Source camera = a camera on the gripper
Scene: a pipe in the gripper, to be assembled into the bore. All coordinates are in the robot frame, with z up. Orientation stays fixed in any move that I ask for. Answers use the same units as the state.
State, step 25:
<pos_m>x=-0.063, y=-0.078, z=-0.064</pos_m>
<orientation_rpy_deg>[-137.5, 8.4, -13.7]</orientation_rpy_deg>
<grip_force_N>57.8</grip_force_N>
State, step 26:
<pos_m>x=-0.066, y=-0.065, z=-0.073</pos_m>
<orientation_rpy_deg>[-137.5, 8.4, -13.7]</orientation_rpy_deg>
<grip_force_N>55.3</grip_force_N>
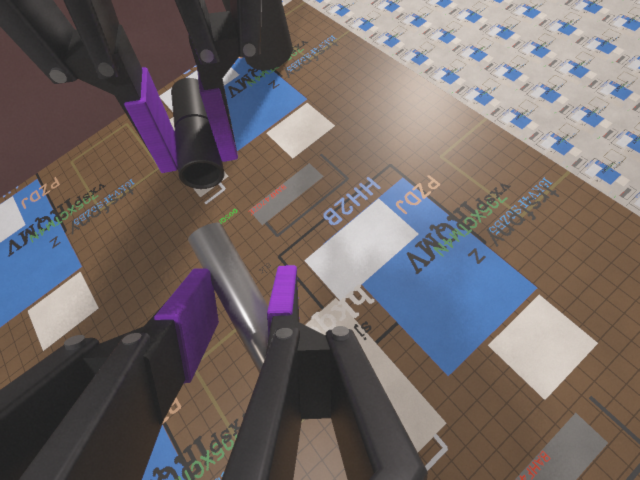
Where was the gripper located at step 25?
x=-0.063, y=-0.078, z=-0.064
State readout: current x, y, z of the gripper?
x=-0.066, y=-0.065, z=-0.073
